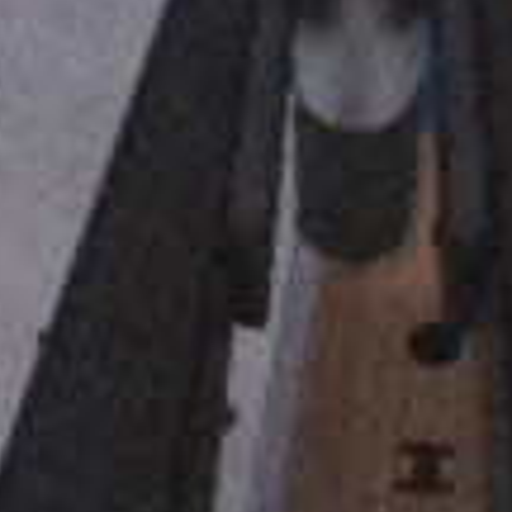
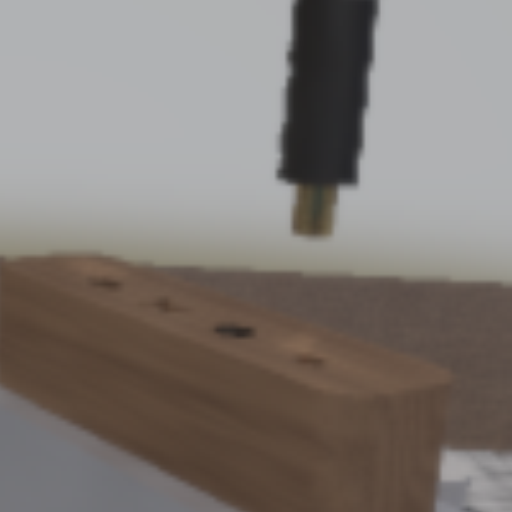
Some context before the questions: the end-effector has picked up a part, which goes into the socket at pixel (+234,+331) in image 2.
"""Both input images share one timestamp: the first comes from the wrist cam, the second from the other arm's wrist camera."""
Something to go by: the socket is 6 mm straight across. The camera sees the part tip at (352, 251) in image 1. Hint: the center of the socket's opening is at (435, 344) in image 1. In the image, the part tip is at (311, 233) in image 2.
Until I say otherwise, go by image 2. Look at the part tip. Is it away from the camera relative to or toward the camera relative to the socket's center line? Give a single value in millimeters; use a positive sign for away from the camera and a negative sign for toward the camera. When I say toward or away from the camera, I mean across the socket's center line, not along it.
4.1

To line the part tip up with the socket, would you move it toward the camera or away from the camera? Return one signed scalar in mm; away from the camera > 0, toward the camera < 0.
-4.1
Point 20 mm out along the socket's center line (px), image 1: (448, 257)
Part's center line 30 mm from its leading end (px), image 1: (359, 75)
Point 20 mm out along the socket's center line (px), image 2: (248, 189)
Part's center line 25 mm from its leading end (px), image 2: (330, 49)
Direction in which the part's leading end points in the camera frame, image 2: [-0.04, 0.96, 0.29]
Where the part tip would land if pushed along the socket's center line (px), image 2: (301, 330)
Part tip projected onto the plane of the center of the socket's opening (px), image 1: (350, 311)

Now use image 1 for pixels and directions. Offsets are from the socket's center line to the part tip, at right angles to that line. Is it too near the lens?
No

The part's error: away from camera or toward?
Away from the camera.

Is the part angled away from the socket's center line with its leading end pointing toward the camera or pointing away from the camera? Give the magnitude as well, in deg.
0°
